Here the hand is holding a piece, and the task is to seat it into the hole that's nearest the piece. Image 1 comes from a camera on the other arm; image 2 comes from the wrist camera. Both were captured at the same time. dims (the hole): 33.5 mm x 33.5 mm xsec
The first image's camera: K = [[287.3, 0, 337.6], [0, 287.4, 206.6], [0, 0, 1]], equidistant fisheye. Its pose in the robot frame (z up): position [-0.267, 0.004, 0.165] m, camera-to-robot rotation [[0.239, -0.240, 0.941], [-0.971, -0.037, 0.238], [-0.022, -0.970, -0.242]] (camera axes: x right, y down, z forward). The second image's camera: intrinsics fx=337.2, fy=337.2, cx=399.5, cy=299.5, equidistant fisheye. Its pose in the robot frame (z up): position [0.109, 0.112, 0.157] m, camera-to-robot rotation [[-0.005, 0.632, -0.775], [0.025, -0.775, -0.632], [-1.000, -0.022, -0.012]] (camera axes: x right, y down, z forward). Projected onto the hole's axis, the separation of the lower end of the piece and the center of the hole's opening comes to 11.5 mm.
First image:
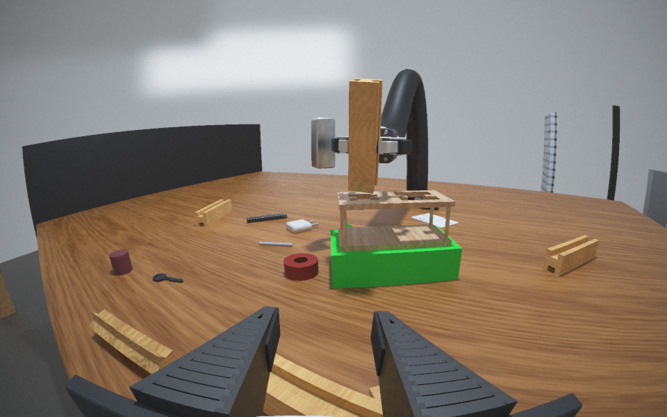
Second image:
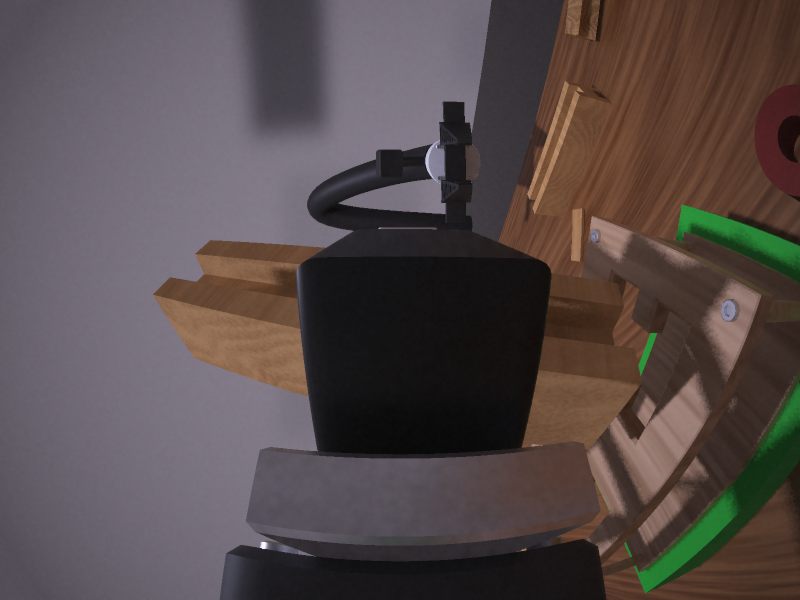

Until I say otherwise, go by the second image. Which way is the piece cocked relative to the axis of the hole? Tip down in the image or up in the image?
down
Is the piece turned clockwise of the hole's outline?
Yes.
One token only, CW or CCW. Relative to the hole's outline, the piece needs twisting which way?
CCW
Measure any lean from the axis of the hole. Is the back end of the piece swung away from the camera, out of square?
Yes
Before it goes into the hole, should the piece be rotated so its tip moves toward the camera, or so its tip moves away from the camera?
It should be rotated so its tip moves away from the camera.
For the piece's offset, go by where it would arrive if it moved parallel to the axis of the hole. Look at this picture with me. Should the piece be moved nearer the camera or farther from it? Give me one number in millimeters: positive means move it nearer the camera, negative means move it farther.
-5.4 mm
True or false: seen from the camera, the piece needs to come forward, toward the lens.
False
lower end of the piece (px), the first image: (363, 186)
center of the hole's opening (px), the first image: (363, 197)
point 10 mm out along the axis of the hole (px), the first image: (363, 188)
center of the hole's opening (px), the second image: (627, 353)
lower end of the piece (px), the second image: (606, 368)
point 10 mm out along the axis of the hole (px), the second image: (599, 354)
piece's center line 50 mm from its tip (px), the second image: (407, 339)
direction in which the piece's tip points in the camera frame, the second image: [0.95, 0.13, -0.27]
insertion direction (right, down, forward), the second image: [1.00, 0.02, 0.01]
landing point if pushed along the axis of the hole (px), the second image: (640, 366)
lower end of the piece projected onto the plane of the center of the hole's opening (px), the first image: (363, 195)
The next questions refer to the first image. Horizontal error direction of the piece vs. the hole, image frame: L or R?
L
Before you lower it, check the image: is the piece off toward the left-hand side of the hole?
Yes
